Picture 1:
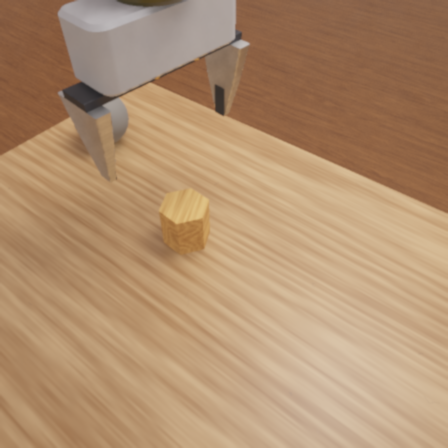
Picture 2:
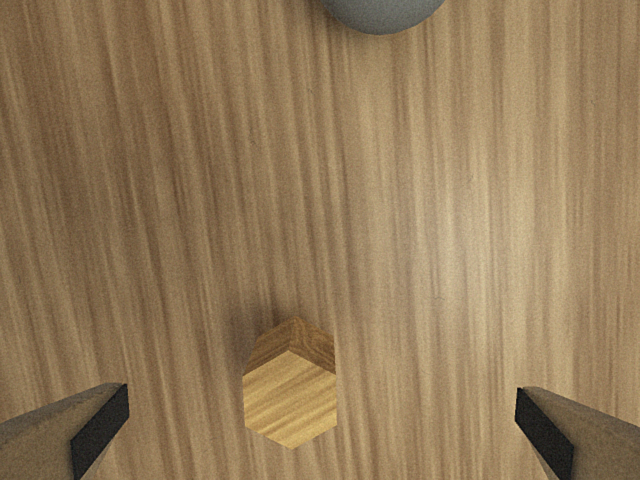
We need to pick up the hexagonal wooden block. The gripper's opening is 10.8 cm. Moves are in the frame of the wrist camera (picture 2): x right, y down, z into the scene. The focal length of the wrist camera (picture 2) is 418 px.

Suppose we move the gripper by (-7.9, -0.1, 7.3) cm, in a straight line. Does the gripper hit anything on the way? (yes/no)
yes

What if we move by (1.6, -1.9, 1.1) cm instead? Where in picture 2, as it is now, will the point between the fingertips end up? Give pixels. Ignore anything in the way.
(374, 326)

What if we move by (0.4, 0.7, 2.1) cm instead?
(333, 399)

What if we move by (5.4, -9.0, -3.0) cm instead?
(580, 25)

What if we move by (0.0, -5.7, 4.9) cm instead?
(321, 209)

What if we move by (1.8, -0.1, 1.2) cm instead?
(378, 384)

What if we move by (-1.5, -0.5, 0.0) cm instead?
(268, 384)
